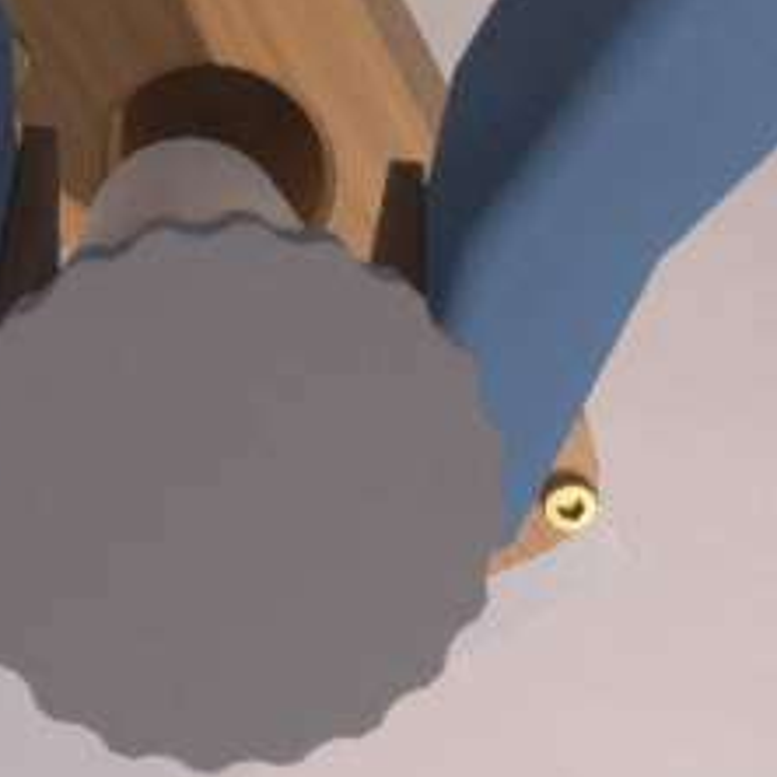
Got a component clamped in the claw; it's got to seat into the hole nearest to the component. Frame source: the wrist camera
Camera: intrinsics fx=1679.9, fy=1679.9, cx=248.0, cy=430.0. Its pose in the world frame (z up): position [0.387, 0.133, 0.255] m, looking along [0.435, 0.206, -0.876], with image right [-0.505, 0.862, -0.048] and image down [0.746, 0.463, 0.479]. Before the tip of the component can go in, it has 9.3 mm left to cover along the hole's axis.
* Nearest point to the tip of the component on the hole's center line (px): (206, 209)
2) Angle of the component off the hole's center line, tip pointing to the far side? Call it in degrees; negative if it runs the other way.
16
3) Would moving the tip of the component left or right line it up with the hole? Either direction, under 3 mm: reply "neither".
neither
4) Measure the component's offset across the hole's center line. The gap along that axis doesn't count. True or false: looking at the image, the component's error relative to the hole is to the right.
False
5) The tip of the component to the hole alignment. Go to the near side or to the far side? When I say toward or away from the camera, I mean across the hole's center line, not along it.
Near side
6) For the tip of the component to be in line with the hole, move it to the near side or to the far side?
Near side
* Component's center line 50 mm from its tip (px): (200, 323)
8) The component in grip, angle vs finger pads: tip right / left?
Left
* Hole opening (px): (212, 177)
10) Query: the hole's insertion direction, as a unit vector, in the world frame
[0.00, 0.00, -1.00]
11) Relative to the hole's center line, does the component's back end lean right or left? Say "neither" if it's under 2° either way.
Right
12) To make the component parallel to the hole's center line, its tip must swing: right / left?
Right
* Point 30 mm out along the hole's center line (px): (190, 291)
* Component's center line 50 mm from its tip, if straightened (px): (137, 486)
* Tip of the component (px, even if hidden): (188, 240)
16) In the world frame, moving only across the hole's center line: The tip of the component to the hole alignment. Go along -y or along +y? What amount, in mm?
0 mm
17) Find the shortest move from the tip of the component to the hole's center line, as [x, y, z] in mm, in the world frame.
[-3.9, -0.1, 0.0]
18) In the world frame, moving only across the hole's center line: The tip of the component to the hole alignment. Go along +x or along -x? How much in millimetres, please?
-x, 4 mm
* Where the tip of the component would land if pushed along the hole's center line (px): (195, 207)
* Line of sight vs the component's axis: 7°
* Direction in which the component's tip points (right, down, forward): [-0.05, -0.23, 0.97]
